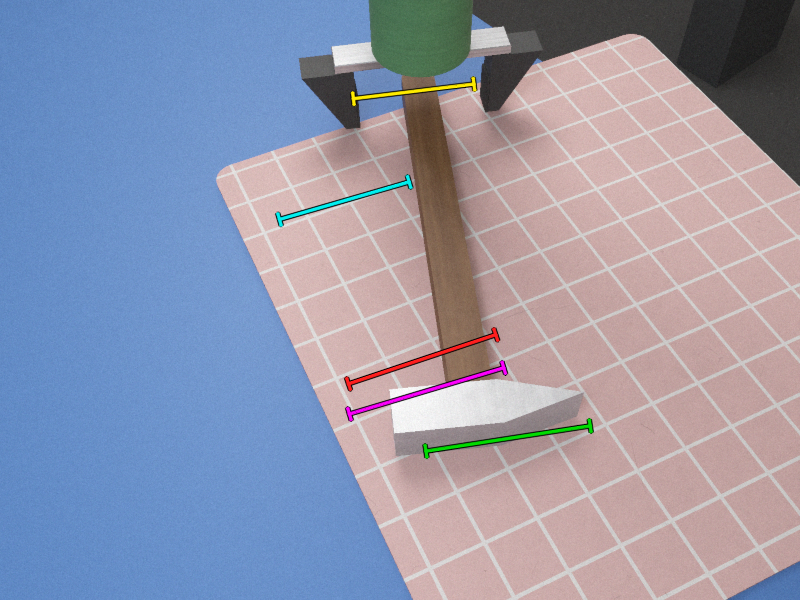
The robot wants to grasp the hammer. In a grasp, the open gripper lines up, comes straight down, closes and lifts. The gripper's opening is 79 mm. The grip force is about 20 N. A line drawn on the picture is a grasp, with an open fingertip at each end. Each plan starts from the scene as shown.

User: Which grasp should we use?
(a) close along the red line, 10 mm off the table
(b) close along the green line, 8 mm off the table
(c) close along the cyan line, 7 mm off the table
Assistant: (a)

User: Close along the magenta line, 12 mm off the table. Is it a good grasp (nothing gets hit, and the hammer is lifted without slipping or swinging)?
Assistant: Yes
